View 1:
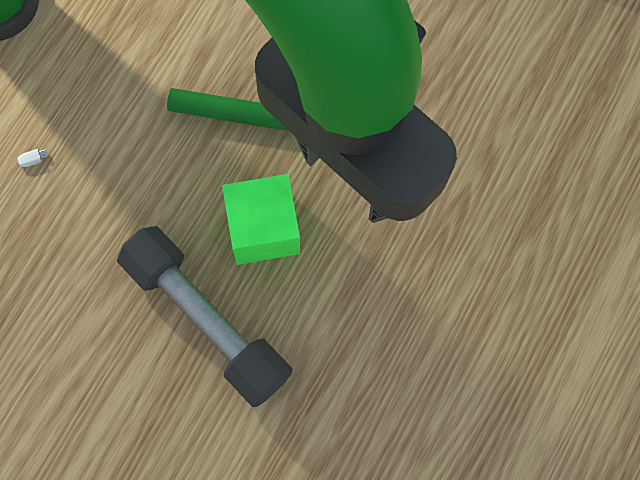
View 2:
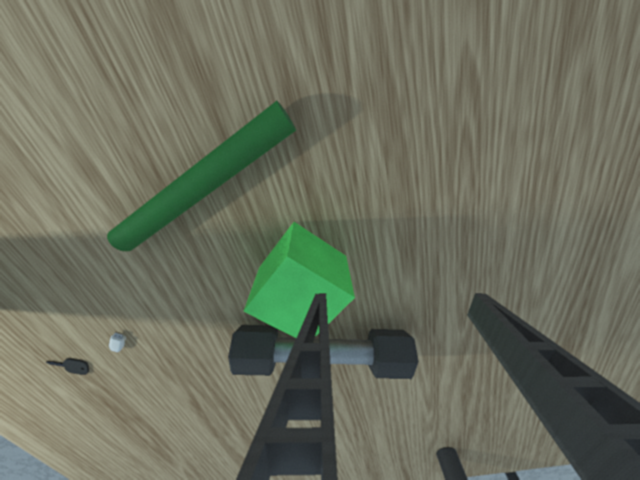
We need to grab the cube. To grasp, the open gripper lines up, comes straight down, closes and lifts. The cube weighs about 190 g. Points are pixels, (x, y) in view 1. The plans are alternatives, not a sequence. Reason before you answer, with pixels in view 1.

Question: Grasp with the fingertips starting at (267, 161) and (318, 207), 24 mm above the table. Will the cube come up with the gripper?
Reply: Way in: clear.
The fingers overlap it by 35 mm from their tips.
They meet a corner or a slope.
That's too steep for friction to hold.
Answer: No

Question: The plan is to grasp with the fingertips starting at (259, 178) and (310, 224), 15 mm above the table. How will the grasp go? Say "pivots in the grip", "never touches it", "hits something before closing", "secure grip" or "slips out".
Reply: Way in: clear.
The fingers overlap it by 44 mm from their tips.
They meet a corner or a slope.
That's too steep for friction to hold.
Answer: slips out
